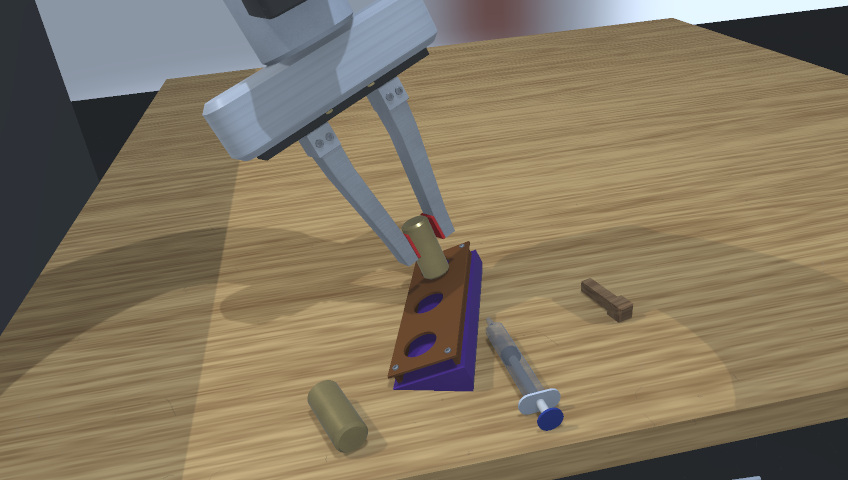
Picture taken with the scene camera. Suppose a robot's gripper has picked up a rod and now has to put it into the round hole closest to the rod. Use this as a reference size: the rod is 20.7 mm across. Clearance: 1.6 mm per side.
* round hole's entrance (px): (435, 267)
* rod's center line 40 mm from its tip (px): (416, 227)
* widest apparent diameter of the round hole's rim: 31 px
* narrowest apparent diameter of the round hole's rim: 13 px
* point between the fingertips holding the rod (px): (426, 246)
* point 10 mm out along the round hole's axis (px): (429, 256)
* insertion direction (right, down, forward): [0.45, 0.80, 0.40]
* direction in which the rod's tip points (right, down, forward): [0.39, 0.85, 0.35]
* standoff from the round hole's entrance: 1.4 mm
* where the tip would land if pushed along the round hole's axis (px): (438, 274)
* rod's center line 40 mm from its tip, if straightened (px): (412, 230)
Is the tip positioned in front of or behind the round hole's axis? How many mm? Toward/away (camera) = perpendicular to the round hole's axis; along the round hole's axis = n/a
in front, 13.6 mm
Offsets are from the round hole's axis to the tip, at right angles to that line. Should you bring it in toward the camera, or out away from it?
Out away from it
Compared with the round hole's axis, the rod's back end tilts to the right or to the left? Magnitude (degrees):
right, 4.6 degrees
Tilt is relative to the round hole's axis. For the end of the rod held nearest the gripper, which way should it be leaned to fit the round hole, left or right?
left
